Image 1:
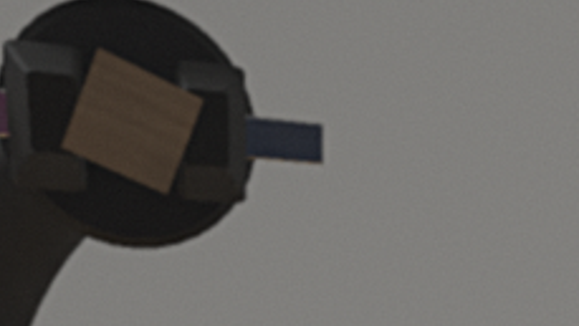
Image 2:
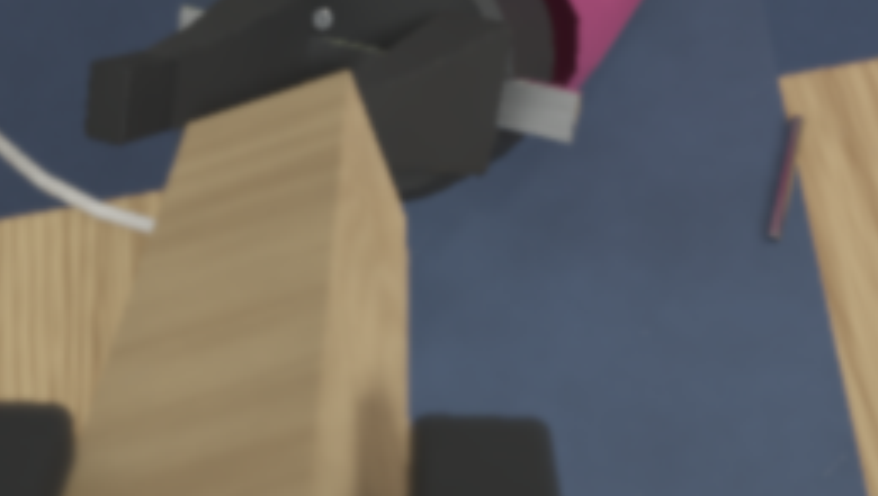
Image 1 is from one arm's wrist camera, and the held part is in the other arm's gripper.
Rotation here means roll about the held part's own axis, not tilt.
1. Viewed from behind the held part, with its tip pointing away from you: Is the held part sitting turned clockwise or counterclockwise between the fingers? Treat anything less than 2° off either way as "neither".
Counterclockwise
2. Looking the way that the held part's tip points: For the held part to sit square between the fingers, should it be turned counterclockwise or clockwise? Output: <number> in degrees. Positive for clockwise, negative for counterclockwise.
21
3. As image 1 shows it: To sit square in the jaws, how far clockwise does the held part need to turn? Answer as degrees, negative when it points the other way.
-21
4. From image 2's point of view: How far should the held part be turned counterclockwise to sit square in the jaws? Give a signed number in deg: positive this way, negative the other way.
-21
